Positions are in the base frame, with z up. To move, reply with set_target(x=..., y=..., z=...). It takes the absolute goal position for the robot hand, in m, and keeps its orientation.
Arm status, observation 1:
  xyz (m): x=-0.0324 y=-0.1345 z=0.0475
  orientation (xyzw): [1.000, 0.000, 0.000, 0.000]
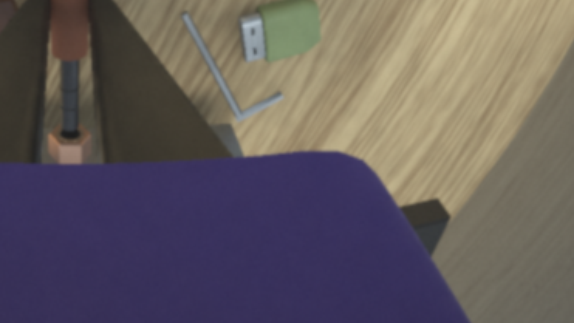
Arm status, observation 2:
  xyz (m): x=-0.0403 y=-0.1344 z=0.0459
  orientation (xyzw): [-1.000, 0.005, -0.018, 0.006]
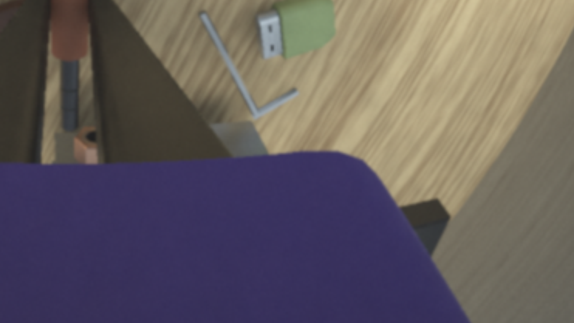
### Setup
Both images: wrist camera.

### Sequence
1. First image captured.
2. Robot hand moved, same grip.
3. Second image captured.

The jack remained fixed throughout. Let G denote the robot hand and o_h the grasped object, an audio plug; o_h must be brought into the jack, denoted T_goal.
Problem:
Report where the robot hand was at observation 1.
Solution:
x=-0.0324 y=-0.1345 z=0.0475
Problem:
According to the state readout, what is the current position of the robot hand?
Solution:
x=-0.0403 y=-0.1344 z=0.0459
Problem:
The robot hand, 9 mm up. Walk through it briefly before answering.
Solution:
Now at x=-0.0403 y=-0.1344 z=0.0459
Move by x=0.0000 y=0.0000 z=0.0090
x: -0.0403 + 0.0000 = -0.0403
y: -0.1344 + 0.0000 = -0.1344
z: 0.0459 + 0.0090 = 0.0549
So: set_target(x=-0.0403, y=-0.1344, z=0.0549)
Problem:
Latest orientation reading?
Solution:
[-1.000, 0.005, -0.018, 0.006]
